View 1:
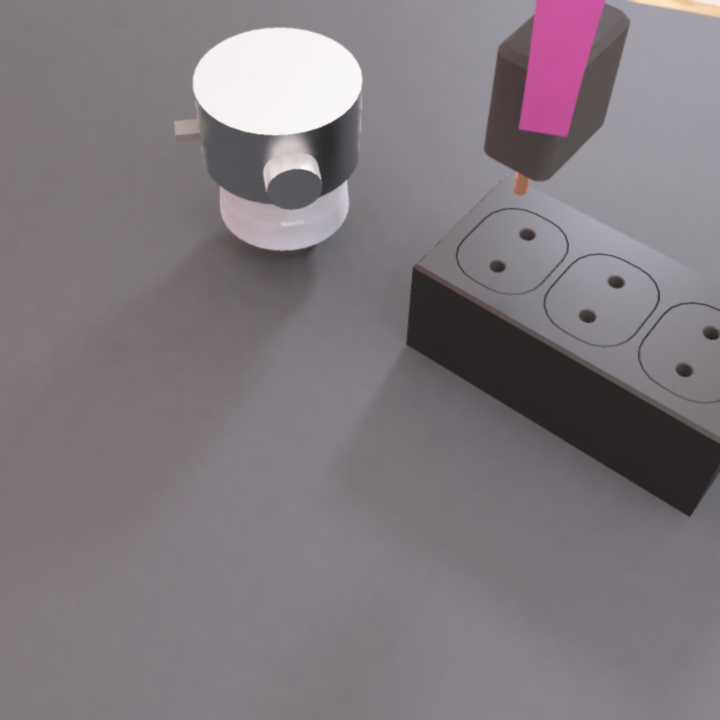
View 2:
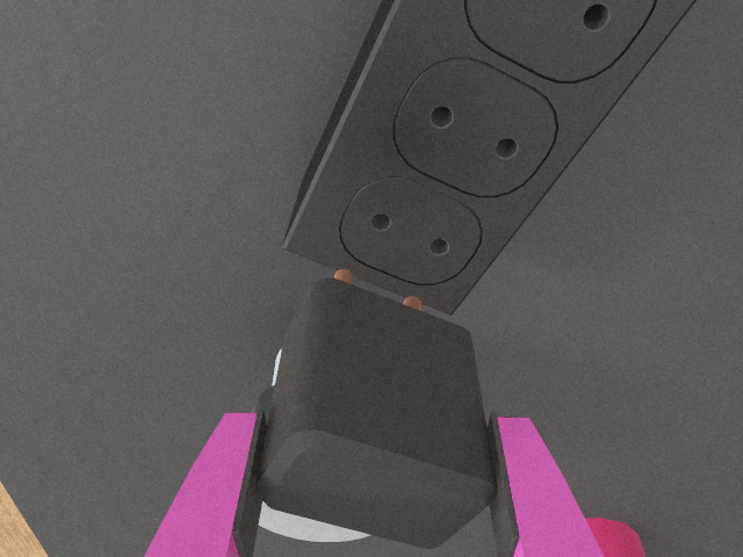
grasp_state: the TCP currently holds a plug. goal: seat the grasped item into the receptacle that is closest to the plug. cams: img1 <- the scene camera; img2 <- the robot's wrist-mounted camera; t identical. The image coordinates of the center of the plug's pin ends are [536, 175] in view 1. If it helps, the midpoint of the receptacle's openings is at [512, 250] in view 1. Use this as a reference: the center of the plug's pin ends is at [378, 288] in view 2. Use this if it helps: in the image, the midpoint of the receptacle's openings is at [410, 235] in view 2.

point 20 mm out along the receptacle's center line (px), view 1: [520, 208]
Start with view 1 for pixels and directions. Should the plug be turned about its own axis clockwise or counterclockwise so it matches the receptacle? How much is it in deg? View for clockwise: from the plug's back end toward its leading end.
counterclockwise, 1.0°
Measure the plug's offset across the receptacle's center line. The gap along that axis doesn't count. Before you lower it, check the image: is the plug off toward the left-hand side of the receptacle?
No
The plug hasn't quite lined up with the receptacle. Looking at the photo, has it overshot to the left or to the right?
It has overshot to the right.
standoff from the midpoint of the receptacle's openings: 27.9 mm
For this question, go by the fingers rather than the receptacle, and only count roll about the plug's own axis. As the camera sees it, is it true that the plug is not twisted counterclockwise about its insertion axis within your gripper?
Yes
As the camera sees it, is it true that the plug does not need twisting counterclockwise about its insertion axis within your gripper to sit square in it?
No
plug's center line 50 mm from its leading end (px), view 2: [376, 466]
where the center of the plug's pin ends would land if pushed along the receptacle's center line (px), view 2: [383, 225]
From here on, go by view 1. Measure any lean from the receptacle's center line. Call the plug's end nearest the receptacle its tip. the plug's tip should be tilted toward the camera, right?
yes
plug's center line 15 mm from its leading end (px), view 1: [543, 140]
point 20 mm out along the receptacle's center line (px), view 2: [410, 278]
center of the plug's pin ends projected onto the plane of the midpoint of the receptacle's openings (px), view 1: [524, 235]
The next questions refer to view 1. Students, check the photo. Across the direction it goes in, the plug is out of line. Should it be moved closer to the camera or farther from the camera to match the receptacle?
Closer
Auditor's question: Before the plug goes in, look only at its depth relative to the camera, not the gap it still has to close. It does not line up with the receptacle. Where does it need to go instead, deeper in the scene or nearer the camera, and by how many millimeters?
Nearer the camera, 7.9 mm
